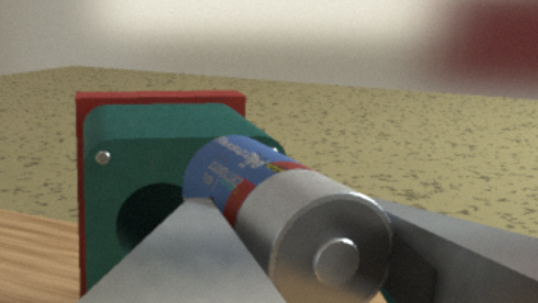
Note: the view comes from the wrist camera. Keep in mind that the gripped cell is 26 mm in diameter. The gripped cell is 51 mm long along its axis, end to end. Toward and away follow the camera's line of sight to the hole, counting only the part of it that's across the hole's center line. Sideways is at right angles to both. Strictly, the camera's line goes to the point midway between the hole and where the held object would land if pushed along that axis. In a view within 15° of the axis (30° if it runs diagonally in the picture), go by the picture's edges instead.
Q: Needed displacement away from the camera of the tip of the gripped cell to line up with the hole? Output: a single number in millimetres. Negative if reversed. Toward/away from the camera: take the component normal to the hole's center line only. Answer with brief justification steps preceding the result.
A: Tip at x=229, y=183, hole at x=160, y=225
Gap along the axis ≈ 21.3 mm
Pushed straight in, it lands at x=212, y=162
Its miss has a component of 30.9 px closer to the camera
Scale that way ≈ 3.17 px/mm
Offset = 30.9 / 3.17 = 9.7 mm
Answer: 9.7
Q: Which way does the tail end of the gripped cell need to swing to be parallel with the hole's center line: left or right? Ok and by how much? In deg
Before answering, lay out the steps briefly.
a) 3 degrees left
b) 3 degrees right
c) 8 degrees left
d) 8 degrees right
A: Tip at x=229, y=183
50 mm back along its center line: x=334, y=260
If it were straight, that would be at x=294, y=263
The difference has a component of 37.3 px right
At about 5.52 px/mm, that's 37.3 / 5.52 = 6.8 mm
Its tail end leans asin(6.8 / 50) = 8° that way, so its tip points left
Answer: c
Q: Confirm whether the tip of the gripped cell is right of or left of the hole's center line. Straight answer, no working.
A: right
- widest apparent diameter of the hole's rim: 90 px
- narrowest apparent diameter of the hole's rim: 83 px
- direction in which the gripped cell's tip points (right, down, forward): [-0.24, -0.23, 0.94]
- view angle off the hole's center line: 22 degrees
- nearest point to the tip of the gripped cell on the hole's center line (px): x=170, y=254
